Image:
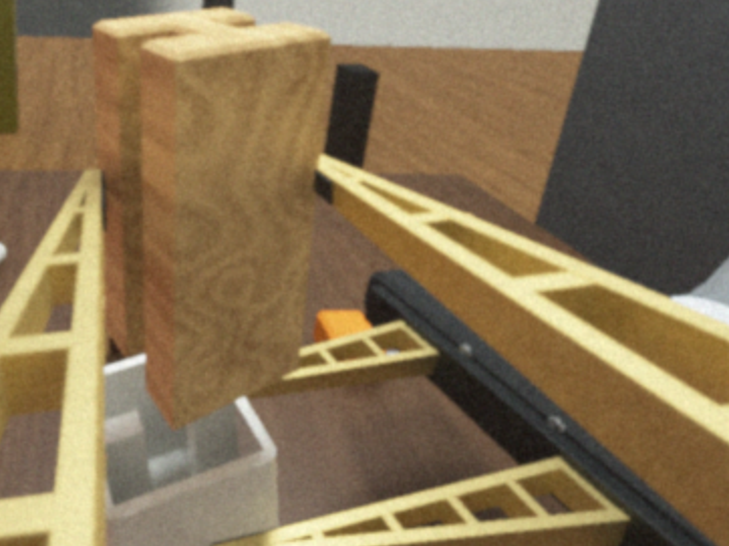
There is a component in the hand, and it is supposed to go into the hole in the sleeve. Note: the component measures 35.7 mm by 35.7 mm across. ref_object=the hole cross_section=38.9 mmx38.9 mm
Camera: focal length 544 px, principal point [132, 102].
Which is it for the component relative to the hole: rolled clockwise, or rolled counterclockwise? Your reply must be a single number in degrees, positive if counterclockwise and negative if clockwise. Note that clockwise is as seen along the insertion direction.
11
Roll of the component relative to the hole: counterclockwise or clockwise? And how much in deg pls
11 degrees counterclockwise
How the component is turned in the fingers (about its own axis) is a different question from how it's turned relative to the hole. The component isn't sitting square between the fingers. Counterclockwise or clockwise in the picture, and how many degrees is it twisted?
Counterclockwise, 23°
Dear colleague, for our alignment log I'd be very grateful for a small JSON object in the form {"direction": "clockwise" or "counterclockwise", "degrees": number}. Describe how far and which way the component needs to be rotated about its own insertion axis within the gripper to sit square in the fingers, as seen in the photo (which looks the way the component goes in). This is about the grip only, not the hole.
{"direction": "clockwise", "degrees": 23}
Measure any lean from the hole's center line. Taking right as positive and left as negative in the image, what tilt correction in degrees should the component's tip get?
5°
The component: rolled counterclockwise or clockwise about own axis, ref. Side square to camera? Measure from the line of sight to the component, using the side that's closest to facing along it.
Counterclockwise
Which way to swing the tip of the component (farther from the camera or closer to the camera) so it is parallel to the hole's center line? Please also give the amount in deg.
1 degree closer
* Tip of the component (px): [196, 351]
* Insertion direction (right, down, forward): [0.11, 0.95, 0.31]
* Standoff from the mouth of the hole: 19.8 mm
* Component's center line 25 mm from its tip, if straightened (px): [189, 269]
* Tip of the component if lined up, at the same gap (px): [157, 353]
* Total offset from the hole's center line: 10.3 mm
